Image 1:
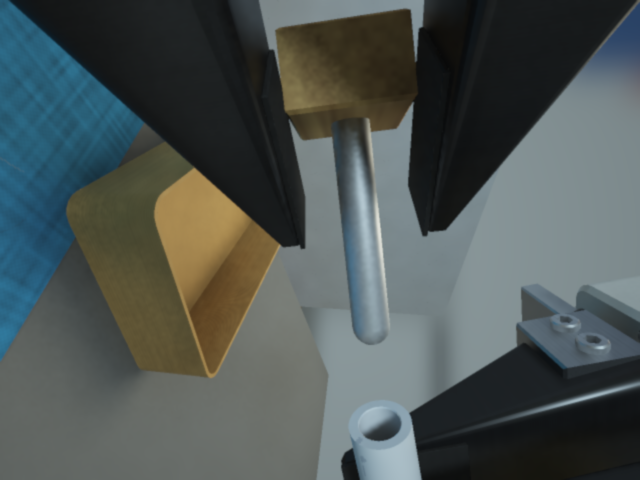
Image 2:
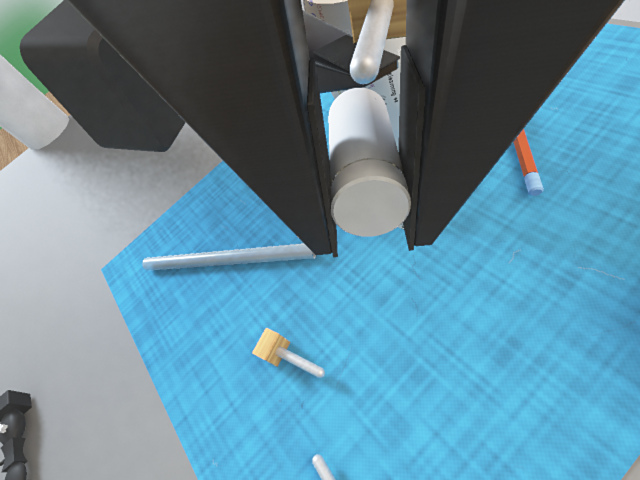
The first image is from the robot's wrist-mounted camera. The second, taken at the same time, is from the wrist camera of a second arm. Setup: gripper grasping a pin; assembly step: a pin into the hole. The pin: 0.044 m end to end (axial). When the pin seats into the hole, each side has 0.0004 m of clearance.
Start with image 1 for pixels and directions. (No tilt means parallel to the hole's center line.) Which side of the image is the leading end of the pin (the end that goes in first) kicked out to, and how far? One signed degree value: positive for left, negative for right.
4.9°

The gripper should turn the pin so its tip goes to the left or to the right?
So the tip goes to the right.

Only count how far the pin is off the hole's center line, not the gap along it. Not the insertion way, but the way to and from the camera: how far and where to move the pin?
1.9 mm closer to the camera

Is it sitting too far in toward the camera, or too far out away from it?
Too far out away from it

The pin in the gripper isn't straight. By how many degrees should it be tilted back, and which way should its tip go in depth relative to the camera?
13.2°, tip away from the camera

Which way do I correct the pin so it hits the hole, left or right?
left

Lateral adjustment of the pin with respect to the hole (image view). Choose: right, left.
Left
